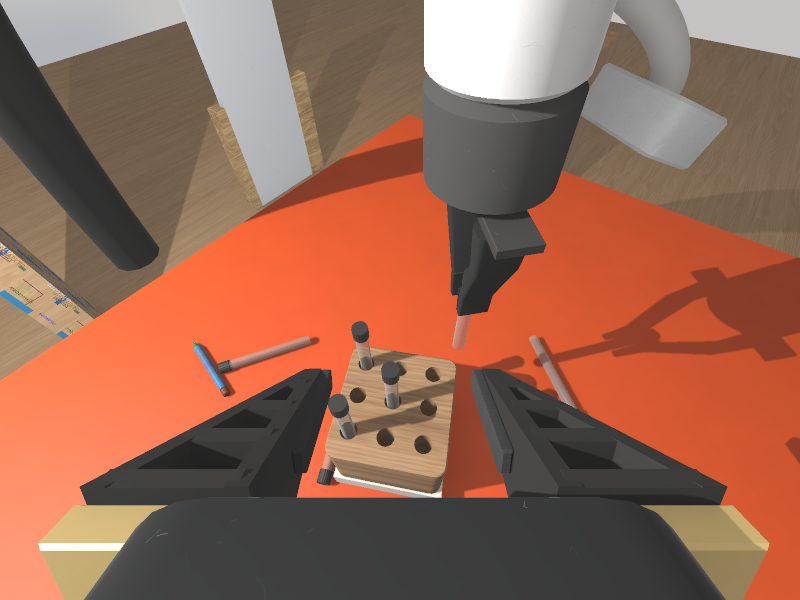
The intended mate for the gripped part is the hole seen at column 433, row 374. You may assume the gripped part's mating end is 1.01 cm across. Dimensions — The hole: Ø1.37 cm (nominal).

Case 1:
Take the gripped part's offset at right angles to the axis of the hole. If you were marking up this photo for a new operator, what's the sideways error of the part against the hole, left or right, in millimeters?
Right, 16.5 mm
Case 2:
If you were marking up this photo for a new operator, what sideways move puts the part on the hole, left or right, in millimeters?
Left, 16.5 mm
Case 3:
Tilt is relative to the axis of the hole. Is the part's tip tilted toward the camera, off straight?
No.
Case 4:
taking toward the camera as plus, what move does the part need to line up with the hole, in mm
+31.3 mm
